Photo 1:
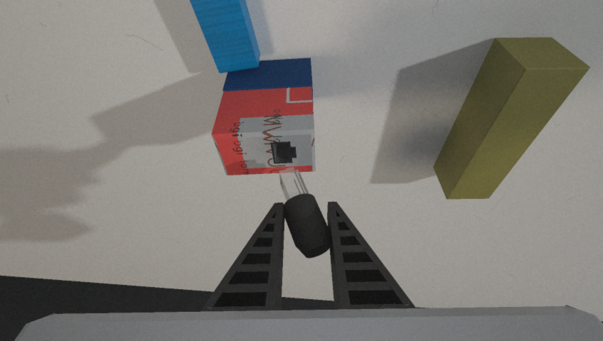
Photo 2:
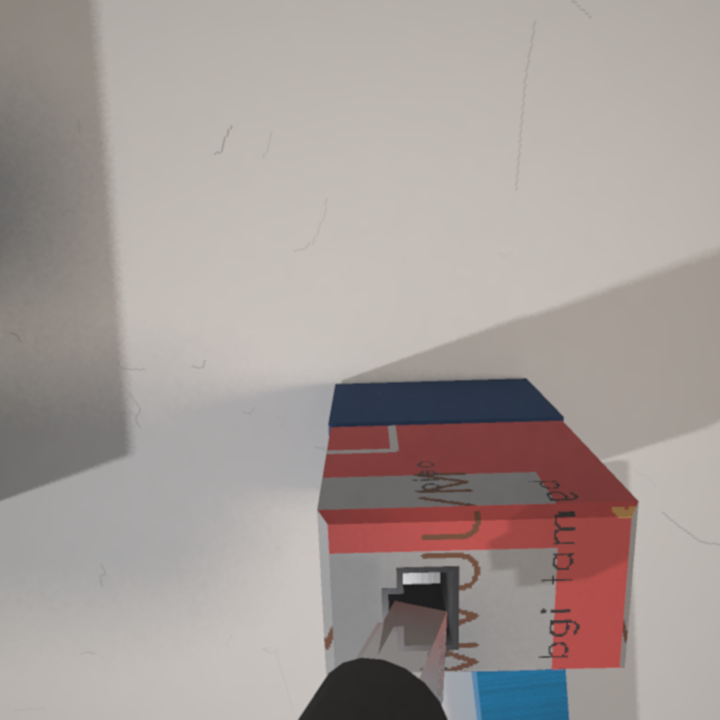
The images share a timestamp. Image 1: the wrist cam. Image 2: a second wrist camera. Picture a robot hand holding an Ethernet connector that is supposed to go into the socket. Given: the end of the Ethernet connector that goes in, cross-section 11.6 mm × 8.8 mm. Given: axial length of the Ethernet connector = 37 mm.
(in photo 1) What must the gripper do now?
Tilt the Ethernet connector's rear end 20 deg left and 6 deg closer to the camera, pivoting on its tip. Move the Ethernet connector 2.6 mm left and 2.6 mm closer to the camera. Then guide it straight in.
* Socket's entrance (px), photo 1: (281,153)
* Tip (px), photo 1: (286,175)
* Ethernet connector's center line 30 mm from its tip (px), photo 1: (311,235)
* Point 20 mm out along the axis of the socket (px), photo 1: (280,186)
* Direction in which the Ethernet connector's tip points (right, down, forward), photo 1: [-0.35, -0.77, 0.53]
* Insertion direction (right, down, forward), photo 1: [-0.01, -0.75, 0.67]
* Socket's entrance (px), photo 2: (428,609)
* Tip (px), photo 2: (419,649)
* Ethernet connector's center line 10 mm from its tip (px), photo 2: (396,699)
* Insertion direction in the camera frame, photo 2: [0.01, -0.24, 0.97]
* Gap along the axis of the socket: 11.6 mm
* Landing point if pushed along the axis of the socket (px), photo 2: (412,592)
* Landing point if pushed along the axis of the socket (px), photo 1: (287,157)
